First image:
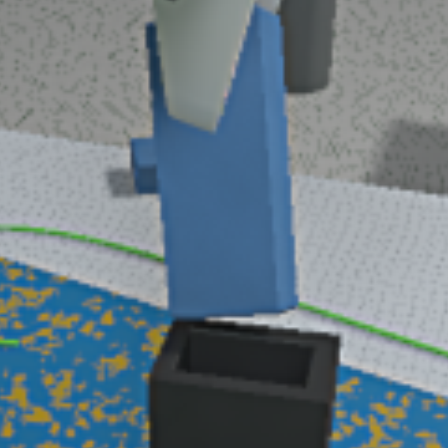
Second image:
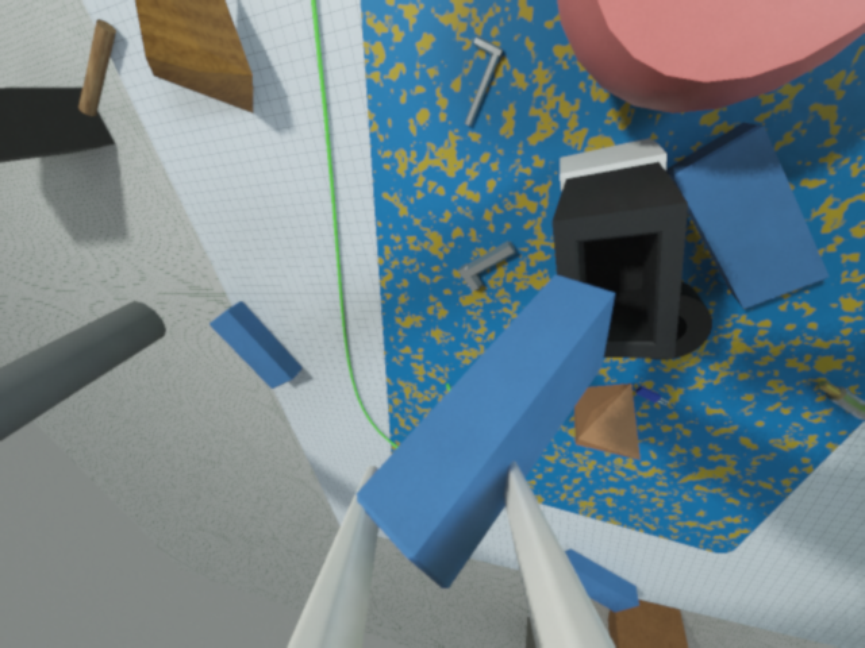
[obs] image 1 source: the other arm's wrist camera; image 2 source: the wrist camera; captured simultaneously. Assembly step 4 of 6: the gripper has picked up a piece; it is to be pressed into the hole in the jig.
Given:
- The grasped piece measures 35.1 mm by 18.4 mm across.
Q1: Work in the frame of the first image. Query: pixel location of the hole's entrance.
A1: (244, 356)

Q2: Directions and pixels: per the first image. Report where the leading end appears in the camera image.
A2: (234, 314)

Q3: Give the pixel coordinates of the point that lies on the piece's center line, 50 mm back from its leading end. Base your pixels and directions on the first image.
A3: (222, 146)

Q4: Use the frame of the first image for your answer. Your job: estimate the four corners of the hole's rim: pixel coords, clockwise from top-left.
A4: (190, 328), (313, 343), (303, 385), (173, 368)

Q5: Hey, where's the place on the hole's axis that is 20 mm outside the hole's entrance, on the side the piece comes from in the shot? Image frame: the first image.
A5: (246, 299)

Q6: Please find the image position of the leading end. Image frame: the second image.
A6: (581, 321)

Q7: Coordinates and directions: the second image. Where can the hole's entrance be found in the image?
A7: (616, 294)

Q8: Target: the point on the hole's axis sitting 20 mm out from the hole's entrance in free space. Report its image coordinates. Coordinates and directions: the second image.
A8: (619, 327)

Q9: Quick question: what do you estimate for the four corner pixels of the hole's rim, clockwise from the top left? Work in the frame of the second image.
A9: (577, 243), (658, 234), (653, 343), (583, 343)

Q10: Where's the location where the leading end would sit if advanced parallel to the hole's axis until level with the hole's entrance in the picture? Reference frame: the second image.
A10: (582, 310)

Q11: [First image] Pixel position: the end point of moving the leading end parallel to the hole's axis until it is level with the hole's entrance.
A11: (234, 334)

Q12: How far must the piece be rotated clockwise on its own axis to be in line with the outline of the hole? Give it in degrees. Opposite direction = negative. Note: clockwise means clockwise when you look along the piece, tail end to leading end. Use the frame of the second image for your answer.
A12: -10

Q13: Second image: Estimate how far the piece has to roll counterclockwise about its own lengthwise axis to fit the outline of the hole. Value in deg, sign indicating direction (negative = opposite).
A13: 10

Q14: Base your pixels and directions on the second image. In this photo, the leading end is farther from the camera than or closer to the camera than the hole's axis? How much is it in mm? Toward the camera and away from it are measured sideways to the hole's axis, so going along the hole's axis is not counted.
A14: farther, 5.7 mm

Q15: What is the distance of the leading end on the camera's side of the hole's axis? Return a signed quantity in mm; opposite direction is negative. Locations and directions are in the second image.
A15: -5.7

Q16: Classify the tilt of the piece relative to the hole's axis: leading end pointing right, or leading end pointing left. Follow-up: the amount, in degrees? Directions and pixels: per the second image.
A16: right, 25°

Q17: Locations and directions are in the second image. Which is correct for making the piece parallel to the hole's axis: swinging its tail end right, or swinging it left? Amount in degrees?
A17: right, 25°

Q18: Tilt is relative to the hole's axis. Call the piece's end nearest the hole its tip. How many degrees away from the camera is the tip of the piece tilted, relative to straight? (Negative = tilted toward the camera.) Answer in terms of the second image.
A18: -12°

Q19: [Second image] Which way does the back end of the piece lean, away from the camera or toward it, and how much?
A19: Away from the camera, 12 degrees.

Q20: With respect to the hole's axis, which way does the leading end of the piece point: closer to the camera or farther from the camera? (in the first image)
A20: closer

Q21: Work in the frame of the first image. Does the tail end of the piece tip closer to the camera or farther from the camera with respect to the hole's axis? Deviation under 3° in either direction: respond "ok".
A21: farther

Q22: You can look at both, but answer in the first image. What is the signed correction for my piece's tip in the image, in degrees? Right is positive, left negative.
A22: -6°

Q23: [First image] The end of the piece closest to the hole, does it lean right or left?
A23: It leans right.

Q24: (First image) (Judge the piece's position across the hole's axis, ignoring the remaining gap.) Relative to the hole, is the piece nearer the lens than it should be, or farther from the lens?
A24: Farther

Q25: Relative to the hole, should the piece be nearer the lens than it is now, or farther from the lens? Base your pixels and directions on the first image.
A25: Nearer
